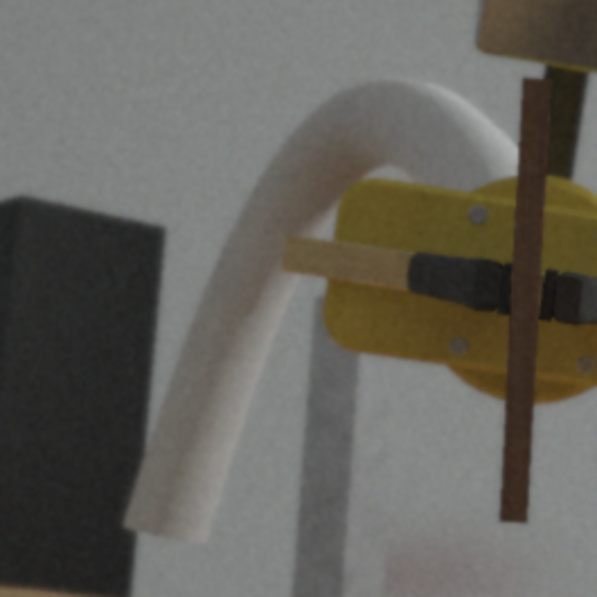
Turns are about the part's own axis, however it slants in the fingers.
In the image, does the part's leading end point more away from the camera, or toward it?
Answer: Toward
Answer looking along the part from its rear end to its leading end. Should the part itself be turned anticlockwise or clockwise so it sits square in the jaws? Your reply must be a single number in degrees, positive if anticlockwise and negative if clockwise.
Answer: +5
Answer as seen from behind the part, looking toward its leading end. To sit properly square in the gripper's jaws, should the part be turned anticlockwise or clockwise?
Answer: Anticlockwise
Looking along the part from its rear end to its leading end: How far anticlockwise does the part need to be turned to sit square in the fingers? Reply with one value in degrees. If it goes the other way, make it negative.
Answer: +5
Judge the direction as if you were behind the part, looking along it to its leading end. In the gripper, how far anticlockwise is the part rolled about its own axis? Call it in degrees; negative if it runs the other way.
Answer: -5
